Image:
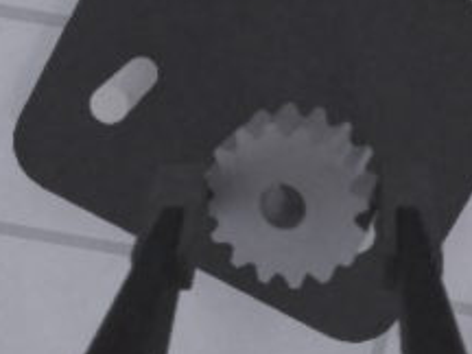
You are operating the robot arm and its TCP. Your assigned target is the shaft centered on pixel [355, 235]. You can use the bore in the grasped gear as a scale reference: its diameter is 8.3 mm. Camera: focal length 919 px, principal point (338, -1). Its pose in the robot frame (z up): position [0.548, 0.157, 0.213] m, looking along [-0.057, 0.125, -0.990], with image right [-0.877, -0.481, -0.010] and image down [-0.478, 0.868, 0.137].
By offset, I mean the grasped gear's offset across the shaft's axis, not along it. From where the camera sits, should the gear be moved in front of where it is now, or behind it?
behind
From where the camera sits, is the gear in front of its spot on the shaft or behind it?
in front
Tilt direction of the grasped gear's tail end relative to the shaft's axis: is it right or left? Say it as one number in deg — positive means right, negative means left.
-13
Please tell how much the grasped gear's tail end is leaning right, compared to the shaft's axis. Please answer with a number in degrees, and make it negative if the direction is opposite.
-13
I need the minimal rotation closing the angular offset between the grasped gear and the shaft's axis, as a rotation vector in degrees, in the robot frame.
[10, -10, 0]
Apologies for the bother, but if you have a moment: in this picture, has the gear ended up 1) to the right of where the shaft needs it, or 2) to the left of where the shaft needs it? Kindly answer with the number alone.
2
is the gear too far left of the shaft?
yes
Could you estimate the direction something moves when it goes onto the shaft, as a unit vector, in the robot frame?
[0.00, 0.00, -1.00]
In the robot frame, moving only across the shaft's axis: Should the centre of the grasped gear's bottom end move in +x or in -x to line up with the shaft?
-x
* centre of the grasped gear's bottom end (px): (300, 182)
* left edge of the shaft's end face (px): (337, 234)
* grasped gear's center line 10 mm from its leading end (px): (284, 204)
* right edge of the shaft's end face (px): (374, 236)
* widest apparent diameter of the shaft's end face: 37 px
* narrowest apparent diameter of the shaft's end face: 35 px
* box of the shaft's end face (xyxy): [337, 217, 374, 252]
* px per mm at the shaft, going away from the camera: 4.7
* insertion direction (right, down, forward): [0.01, -0.14, 0.99]
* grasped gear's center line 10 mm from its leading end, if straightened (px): (297, 201)
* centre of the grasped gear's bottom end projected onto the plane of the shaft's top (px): (306, 148)
